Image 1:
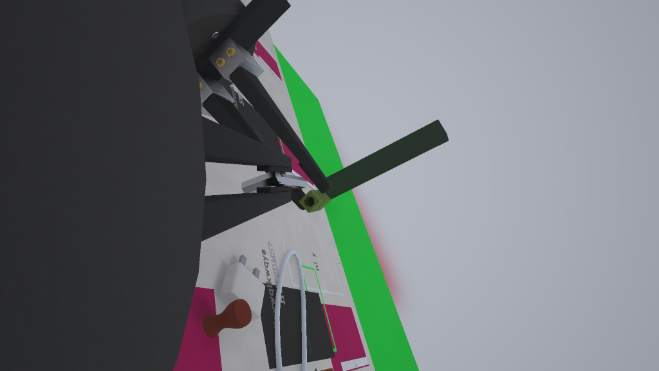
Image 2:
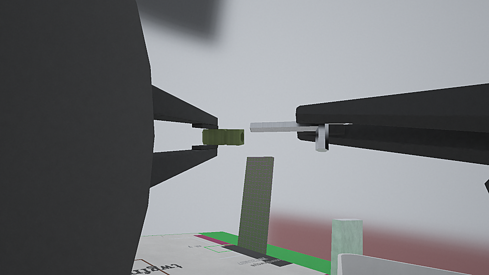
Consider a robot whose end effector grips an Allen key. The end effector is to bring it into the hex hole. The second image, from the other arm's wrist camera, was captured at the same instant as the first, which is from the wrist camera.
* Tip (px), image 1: (302, 183)
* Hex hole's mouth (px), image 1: (309, 201)
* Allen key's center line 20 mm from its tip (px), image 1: (286, 180)
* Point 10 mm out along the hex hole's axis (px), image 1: (302, 202)
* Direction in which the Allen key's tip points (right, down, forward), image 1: [0.26, 0.06, 0.96]
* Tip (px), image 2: (251, 127)
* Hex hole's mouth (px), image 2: (242, 137)
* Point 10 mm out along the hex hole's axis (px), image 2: (259, 137)
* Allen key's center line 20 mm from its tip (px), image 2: (289, 126)
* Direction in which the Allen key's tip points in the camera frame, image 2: [-0.94, 0.02, 0.34]
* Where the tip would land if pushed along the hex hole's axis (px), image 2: (237, 127)
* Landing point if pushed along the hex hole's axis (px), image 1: (307, 183)
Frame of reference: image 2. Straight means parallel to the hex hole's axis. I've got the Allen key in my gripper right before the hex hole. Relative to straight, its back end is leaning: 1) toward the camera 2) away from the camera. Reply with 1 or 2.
1
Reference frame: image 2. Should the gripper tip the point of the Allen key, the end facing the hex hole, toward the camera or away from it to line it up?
Toward the camera
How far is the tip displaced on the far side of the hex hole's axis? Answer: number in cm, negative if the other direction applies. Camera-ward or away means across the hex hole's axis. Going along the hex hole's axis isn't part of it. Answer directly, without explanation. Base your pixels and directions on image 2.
-0.78
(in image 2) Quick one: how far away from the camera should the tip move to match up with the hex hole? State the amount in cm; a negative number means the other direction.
+0.78
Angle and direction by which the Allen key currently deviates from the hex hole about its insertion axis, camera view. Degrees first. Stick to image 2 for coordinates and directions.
24° clockwise
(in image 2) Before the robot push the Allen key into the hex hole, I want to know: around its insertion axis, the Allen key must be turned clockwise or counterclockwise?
Counterclockwise
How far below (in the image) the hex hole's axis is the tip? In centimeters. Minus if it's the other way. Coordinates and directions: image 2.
-0.54
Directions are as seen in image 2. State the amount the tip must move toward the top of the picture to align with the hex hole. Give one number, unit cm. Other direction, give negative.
-0.54
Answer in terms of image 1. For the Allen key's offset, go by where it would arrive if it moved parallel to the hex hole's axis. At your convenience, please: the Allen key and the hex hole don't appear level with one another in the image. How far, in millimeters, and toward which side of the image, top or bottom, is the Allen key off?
Toward the top, 9.5 mm
